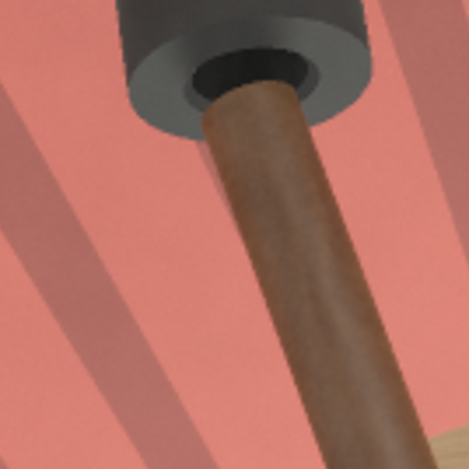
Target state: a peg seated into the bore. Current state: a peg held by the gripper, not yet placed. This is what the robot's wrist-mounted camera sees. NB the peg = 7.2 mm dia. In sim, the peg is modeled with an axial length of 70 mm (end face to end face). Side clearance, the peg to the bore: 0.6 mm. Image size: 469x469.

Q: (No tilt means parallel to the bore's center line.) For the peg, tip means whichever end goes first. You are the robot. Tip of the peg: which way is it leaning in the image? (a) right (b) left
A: b
